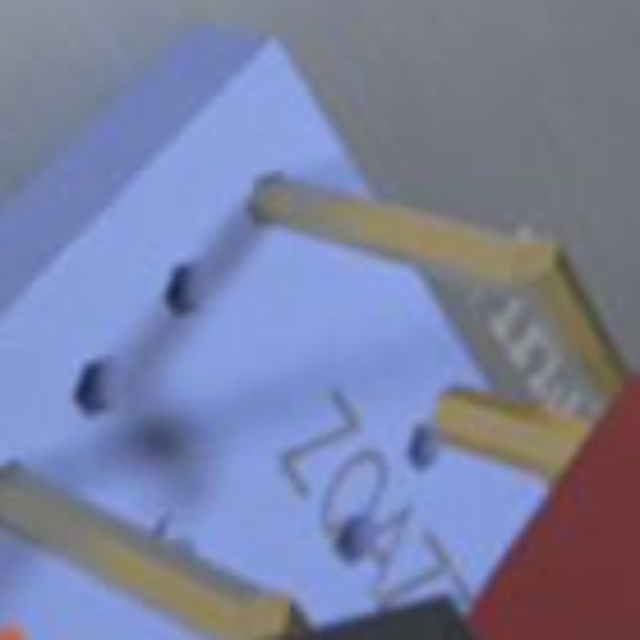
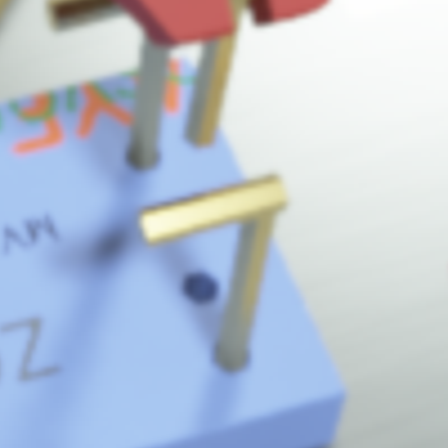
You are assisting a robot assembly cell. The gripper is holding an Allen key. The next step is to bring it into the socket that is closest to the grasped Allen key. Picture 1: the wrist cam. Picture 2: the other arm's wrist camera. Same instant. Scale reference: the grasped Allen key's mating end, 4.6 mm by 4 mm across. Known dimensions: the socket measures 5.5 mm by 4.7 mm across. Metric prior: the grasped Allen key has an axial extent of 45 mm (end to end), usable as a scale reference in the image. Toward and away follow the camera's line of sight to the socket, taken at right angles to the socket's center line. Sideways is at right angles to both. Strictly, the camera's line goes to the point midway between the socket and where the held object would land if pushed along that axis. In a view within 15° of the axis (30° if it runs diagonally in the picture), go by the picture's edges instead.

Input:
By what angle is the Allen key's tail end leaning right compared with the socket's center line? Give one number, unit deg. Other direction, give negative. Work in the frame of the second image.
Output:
+2
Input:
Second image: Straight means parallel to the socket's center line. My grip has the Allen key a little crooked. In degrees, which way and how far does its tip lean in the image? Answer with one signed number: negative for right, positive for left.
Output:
2°
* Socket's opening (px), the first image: (188, 287)
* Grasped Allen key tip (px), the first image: (446, 412)
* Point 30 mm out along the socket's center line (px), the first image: (407, 364)
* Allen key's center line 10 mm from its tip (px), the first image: (535, 440)
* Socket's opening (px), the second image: (200, 287)
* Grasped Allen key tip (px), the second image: (199, 135)
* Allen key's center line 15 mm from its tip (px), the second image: (215, 60)
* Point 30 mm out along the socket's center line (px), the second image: (222, 156)
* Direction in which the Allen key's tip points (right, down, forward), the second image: [-0.03, 0.60, 0.80]
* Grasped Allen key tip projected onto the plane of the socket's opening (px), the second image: (176, 286)
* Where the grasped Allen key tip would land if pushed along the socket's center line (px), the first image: (194, 319)
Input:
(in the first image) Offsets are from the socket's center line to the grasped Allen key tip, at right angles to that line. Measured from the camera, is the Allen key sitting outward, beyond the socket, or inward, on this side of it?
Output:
Outward
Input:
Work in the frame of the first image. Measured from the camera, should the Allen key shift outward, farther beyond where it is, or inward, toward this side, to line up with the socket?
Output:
Inward
